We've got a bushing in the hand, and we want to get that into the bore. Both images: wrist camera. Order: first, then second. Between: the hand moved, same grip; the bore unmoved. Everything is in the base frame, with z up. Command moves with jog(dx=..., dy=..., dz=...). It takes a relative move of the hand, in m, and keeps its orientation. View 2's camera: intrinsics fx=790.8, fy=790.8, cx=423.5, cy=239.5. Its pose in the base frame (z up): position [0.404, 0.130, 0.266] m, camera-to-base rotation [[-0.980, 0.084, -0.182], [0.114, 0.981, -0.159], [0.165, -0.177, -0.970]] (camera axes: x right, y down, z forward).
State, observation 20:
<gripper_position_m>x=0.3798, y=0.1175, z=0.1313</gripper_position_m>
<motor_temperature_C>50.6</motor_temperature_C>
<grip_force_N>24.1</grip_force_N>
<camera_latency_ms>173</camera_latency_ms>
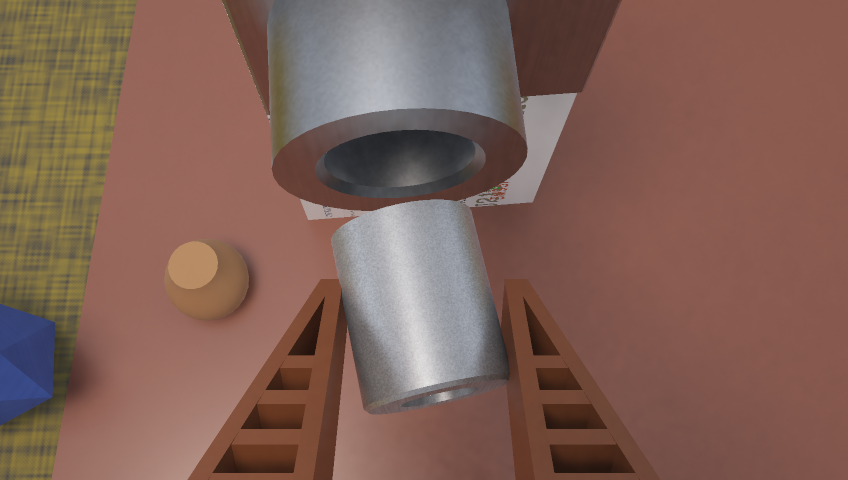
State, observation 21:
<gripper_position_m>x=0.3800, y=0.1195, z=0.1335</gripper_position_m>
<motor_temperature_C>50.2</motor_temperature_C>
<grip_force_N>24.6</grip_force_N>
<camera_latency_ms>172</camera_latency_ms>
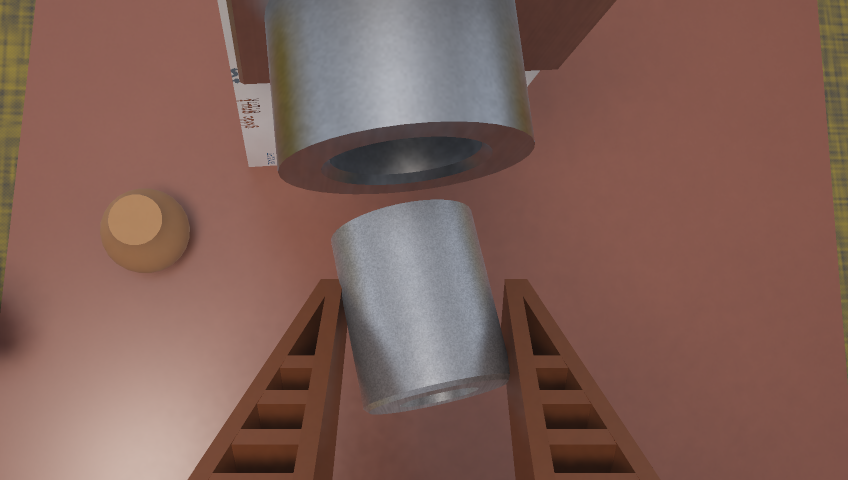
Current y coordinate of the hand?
0.1195 m
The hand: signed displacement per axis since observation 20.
x=0.0002, y=0.0020, z=0.0022
